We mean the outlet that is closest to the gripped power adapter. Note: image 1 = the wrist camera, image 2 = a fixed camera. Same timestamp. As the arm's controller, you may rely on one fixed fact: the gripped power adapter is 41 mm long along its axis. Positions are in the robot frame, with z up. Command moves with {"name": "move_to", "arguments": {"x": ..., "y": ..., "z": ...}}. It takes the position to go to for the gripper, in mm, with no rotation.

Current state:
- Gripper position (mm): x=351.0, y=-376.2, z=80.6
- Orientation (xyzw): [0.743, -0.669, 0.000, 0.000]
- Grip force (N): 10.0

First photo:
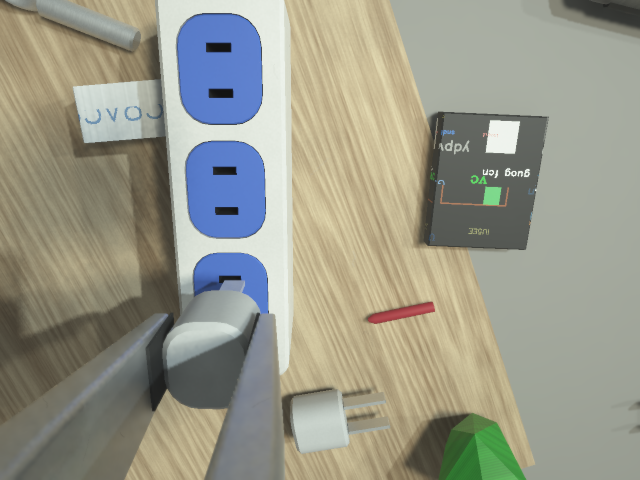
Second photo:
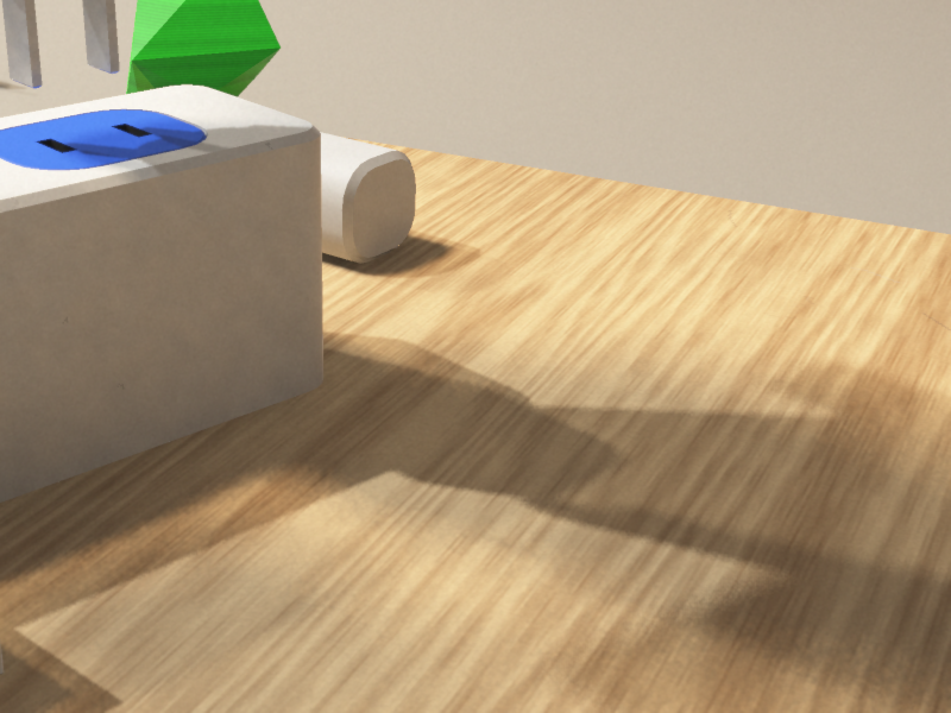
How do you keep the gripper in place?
{"name": "move_to", "arguments": {"x": 351.0, "y": -376.2, "z": 80.6}}
